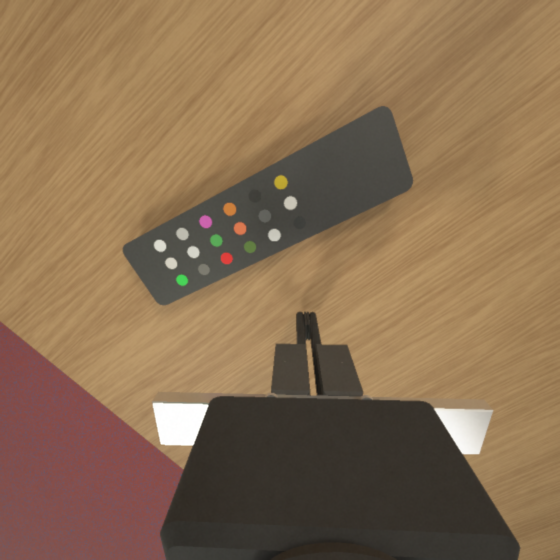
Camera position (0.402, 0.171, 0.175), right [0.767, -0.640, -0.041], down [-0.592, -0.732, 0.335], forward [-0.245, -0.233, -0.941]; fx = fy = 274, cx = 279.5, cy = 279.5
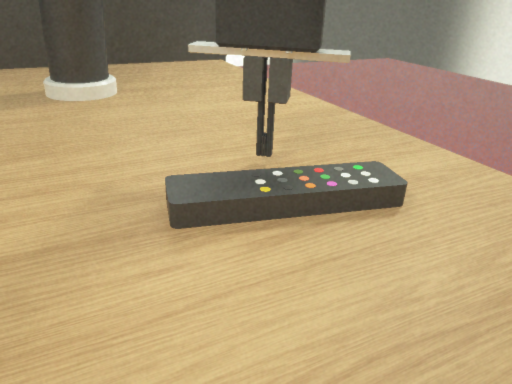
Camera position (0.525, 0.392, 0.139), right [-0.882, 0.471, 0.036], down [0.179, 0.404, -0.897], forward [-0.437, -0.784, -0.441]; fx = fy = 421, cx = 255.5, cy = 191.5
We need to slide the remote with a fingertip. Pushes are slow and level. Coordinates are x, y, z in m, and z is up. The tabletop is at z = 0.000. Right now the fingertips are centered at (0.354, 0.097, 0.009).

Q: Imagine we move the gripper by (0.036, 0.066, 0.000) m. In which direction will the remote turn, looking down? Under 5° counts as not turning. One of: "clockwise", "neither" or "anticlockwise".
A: anticlockwise
